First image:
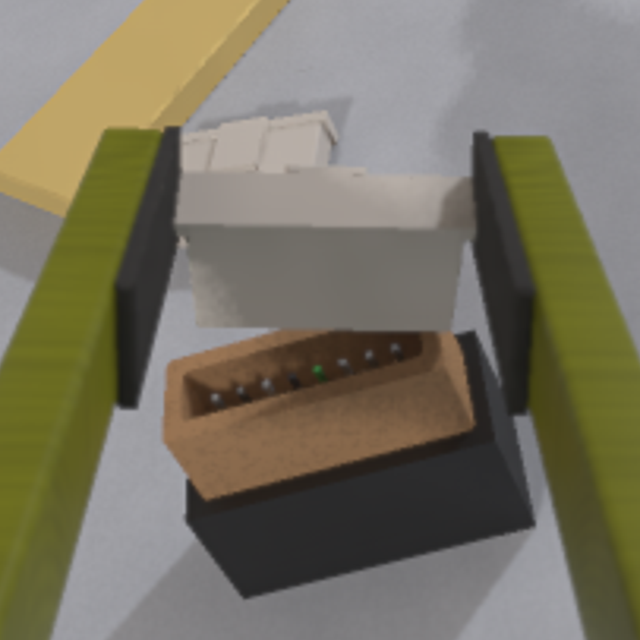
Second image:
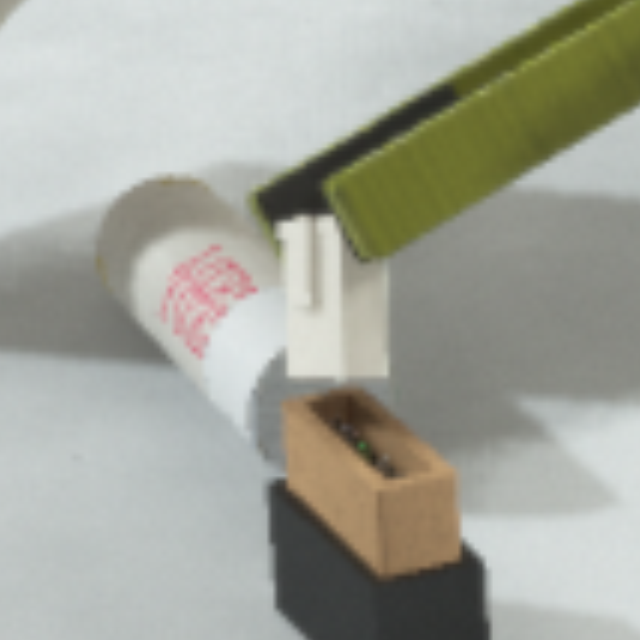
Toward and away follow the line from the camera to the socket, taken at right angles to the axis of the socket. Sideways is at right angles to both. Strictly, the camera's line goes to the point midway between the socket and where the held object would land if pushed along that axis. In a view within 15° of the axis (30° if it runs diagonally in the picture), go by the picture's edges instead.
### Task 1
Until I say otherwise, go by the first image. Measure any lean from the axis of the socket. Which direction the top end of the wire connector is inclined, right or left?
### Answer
It is inclined to the right.
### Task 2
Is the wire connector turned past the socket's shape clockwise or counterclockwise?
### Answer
clockwise
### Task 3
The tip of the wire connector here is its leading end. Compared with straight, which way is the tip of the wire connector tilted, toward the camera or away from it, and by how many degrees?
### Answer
Away from the camera, 16.4°
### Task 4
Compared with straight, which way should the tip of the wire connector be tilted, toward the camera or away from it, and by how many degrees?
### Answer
Toward the camera, 16.4°
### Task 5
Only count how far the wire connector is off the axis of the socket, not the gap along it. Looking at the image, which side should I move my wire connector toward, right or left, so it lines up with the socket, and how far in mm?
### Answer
Left, 5 mm
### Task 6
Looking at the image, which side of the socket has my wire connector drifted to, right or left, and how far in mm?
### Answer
Right, 5 mm
